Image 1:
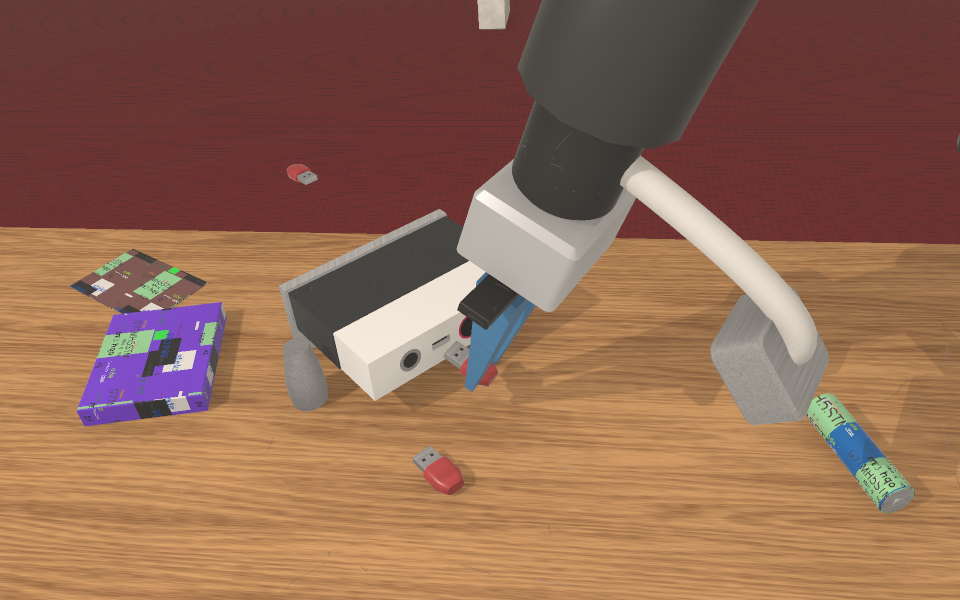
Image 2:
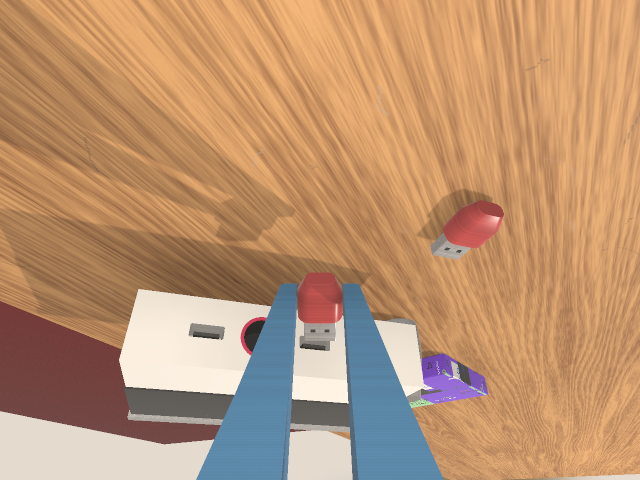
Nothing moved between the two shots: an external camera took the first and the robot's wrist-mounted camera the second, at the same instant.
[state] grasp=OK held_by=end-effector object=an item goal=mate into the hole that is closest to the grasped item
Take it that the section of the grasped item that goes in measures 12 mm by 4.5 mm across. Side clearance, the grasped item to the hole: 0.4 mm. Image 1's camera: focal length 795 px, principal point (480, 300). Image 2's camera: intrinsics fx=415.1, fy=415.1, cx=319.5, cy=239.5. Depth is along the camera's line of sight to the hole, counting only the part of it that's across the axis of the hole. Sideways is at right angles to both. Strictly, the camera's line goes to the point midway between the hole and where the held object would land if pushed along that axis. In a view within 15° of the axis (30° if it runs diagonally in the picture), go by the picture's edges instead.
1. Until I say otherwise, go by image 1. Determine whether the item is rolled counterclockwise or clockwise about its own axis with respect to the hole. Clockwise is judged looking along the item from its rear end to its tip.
Clockwise
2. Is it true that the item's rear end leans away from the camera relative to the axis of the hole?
Yes
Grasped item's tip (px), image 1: (449, 348)
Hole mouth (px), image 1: (441, 342)
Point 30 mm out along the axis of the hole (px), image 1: (475, 369)
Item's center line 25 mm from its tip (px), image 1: (486, 374)
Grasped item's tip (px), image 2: (319, 336)
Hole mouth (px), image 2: (314, 343)
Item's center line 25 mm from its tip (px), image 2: (319, 288)
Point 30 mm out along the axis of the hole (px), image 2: (340, 313)
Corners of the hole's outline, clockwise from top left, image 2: (299, 335), (329, 338), (330, 351), (299, 348)
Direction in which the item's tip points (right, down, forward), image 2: [0.00, 0.82, 0.57]
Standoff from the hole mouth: 7.6 mm
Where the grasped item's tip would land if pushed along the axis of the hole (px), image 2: (314, 343)
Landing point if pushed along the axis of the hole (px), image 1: (441, 342)
